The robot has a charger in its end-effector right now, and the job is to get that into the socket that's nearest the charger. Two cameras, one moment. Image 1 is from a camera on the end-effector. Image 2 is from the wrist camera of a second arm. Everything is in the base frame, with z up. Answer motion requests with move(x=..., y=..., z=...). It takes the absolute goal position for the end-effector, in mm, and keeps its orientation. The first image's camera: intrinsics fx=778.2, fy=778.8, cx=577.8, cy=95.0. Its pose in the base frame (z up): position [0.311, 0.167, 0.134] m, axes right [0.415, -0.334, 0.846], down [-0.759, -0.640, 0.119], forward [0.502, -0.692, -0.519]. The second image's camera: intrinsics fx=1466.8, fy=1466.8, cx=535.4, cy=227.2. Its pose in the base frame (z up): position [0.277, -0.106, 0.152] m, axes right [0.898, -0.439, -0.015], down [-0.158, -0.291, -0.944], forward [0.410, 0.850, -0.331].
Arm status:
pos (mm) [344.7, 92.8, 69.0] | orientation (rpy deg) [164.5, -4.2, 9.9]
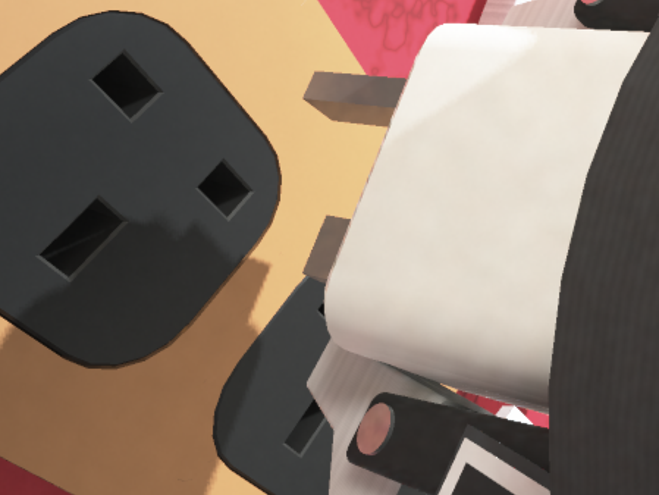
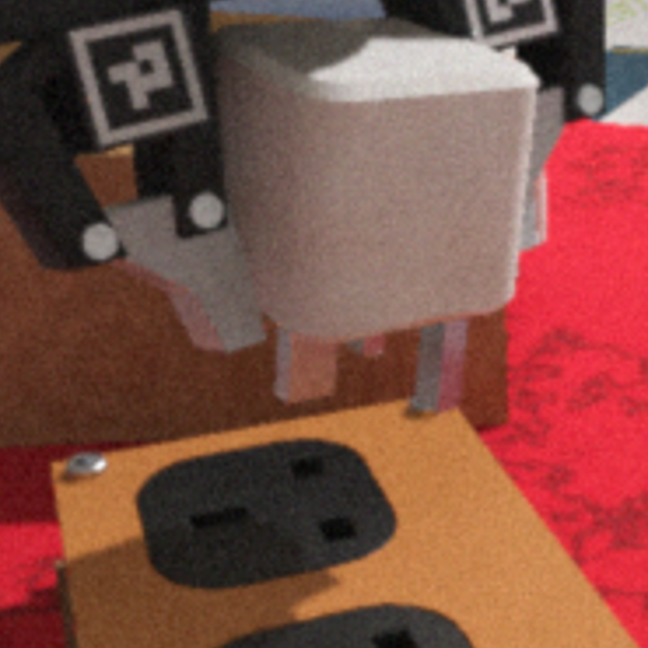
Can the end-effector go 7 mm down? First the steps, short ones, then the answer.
Now at [344.7, 92.8, 69.0]
Move by [0.0, 0.0, -7.0]
x: 344.7 + 0.0 = 344.7
y: 92.8 + 0.0 = 92.8
z: 69.0 - 7.0 = 62.0
So: move(x=344.7, y=92.8, z=62.0)
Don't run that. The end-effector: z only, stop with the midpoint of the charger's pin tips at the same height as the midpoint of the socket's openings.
move(x=344.7, y=92.8, z=45.6)
